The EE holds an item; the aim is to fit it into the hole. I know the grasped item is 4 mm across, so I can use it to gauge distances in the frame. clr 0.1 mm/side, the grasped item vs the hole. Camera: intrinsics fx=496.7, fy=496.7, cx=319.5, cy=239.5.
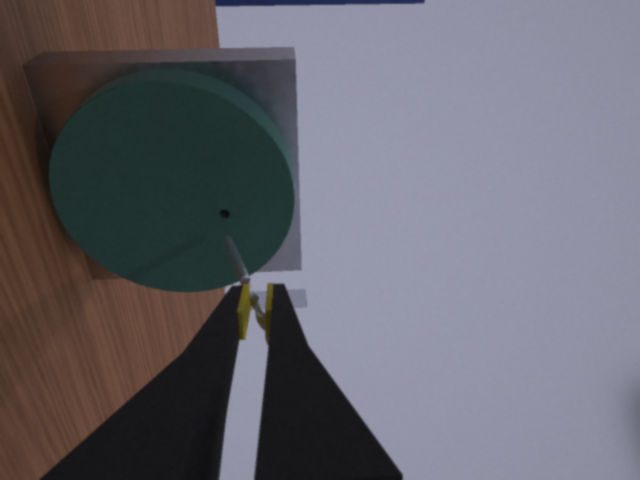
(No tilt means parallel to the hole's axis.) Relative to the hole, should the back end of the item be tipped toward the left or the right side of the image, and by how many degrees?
Toward the left side, 20 degrees
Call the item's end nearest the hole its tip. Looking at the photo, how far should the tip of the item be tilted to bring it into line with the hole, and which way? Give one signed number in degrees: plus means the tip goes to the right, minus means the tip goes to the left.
20°
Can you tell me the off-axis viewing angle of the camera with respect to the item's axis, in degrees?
39
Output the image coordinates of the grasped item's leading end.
(226, 239)
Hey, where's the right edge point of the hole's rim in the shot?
(229, 214)
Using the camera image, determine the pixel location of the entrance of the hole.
(224, 213)
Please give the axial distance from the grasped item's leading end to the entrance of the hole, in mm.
8
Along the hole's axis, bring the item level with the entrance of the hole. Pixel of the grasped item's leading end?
(227, 228)
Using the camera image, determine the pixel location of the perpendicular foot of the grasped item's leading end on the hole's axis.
(222, 224)
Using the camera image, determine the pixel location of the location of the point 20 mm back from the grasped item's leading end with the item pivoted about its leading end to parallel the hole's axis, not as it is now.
(221, 269)
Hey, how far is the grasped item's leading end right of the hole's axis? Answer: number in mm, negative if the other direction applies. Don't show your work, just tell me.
2
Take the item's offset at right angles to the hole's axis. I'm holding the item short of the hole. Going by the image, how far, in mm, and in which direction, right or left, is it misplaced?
2 mm, right
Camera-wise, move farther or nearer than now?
Nearer
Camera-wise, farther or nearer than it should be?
Farther
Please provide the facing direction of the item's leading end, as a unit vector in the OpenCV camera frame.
[-0.40, -0.58, 0.71]
